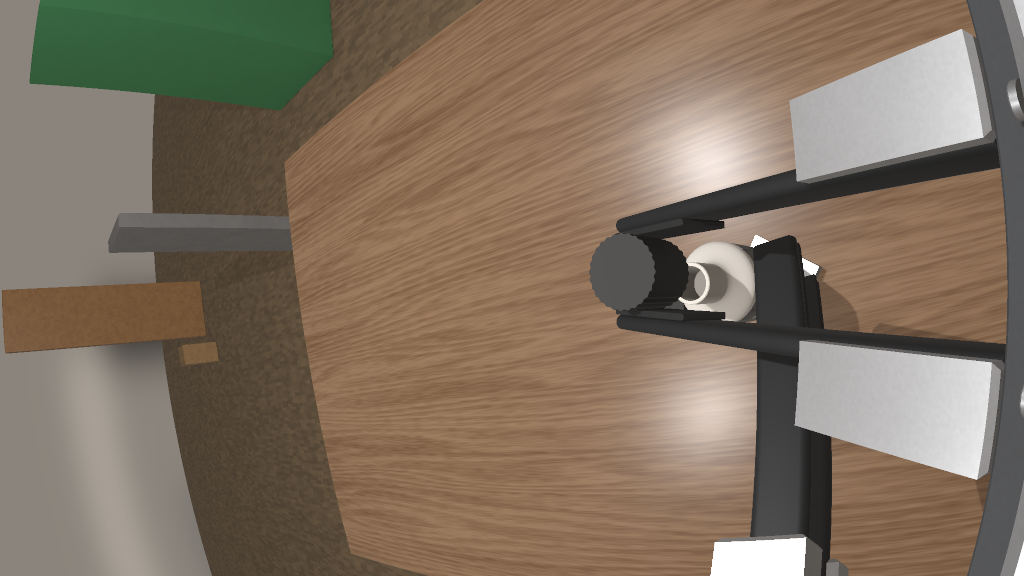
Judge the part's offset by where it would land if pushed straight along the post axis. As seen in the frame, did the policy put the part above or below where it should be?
Above
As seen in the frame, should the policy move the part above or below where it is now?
Below
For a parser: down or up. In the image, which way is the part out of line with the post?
up
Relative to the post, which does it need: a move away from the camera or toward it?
away
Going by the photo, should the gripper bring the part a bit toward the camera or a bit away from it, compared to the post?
A bit away from the camera, 8.1 mm.
